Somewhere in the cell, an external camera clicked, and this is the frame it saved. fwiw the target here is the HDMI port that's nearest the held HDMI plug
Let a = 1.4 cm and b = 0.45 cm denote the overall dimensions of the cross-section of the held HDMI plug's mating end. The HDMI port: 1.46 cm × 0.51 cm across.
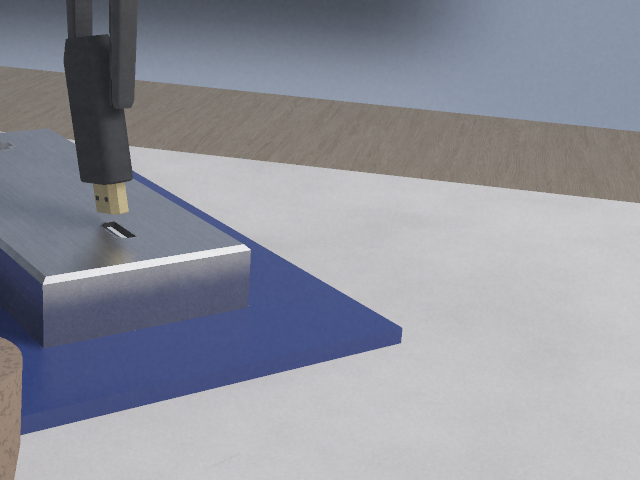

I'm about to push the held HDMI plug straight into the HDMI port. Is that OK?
No. Swing the held HDMI plug's back end 8° right and 10° closer to the camera, pivoting on its leading end. Shift the held HDMI plug 0.17 cm right and 0.36 cm closer to the camera. Then push it straight in.
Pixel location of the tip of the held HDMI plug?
(111, 212)
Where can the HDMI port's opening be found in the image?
(117, 230)
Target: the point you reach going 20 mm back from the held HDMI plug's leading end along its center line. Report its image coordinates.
(101, 142)
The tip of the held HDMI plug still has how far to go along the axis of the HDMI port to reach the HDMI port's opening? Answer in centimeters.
0.42 cm
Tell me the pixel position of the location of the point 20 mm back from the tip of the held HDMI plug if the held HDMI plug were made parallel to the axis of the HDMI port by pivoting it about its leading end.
(111, 144)
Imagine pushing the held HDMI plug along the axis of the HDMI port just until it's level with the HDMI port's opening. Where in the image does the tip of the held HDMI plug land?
(111, 226)
